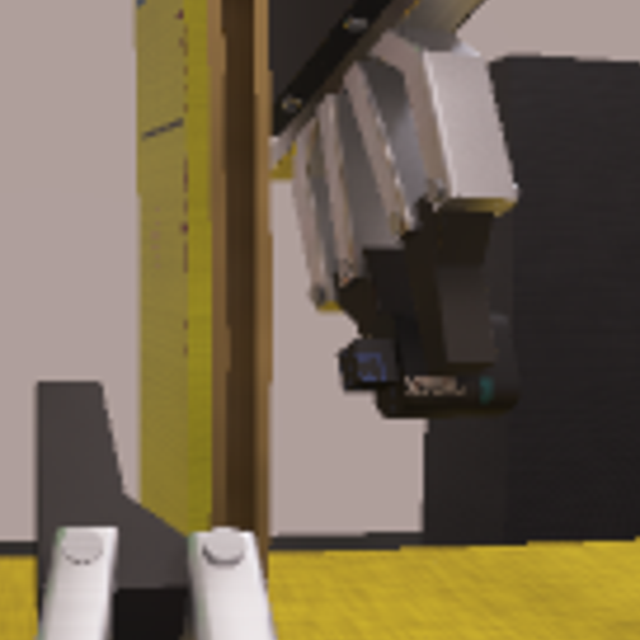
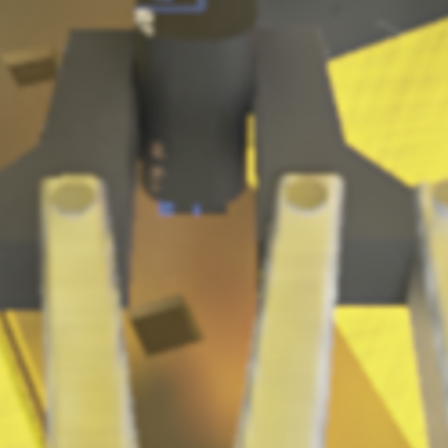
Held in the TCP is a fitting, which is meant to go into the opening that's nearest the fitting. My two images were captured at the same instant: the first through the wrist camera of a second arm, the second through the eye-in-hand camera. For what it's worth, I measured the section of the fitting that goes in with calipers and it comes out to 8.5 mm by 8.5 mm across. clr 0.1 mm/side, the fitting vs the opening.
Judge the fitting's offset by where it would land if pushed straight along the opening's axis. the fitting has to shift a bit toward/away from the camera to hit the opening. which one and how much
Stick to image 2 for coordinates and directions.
toward, 5.1 mm
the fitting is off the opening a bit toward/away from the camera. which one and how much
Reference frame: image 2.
away, 5.1 mm
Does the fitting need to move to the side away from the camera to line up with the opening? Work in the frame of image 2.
No
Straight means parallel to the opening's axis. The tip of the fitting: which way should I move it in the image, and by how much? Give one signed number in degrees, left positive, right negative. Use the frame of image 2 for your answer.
5°
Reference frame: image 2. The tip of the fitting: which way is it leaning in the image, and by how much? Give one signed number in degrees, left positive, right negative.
-5°
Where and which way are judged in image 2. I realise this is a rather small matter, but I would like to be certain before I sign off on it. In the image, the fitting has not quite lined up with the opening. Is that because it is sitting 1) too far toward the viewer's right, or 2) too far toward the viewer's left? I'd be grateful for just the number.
1
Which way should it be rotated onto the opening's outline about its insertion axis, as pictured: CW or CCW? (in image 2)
CCW
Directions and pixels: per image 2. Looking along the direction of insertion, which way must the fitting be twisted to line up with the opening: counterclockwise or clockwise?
counterclockwise
